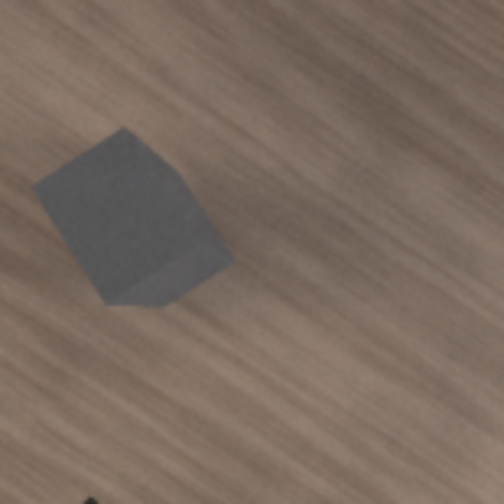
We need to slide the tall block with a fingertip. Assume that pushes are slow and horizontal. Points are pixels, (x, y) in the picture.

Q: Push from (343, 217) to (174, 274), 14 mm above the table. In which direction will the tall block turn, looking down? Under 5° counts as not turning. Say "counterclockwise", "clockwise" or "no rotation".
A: clockwise
